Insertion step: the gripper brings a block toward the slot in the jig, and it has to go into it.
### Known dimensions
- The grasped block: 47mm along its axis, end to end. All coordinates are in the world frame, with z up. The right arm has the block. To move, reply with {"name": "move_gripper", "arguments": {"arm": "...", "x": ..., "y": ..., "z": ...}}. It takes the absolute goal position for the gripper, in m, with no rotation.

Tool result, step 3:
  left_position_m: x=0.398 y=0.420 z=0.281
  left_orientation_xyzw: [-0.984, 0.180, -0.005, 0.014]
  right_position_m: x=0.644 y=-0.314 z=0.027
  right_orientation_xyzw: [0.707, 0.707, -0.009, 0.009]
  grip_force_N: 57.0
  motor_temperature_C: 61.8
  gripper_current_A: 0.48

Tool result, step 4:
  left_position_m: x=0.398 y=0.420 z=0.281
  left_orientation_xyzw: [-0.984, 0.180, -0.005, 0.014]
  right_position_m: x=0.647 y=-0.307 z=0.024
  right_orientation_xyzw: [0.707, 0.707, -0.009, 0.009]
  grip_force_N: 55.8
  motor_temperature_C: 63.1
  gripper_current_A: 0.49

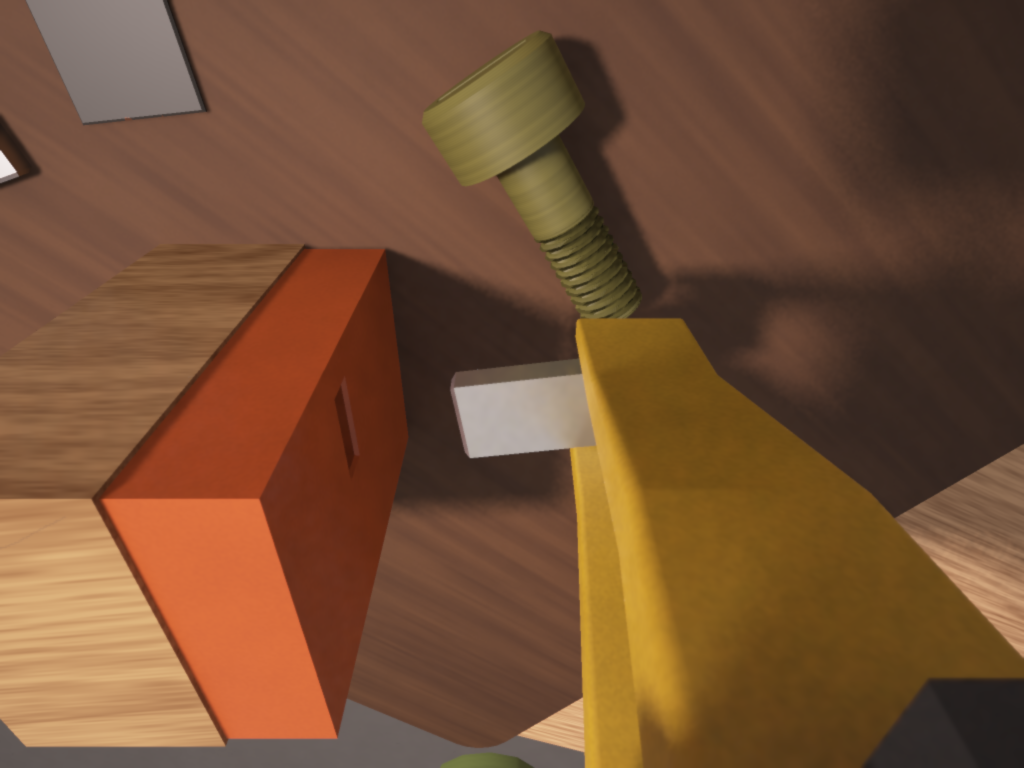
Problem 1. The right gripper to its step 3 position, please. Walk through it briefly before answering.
Now at x=0.647 y=-0.307 z=0.024
Move by x=-0.003 y=-0.007 z=0.003
x: 0.647 - 0.003 = 0.644
y: -0.307 - 0.007 = -0.314
z: 0.024 + 0.003 = 0.027
Answer: {"name": "move_gripper", "arguments": {"arm": "right", "x": 0.644, "y": -0.314, "z": 0.027}}
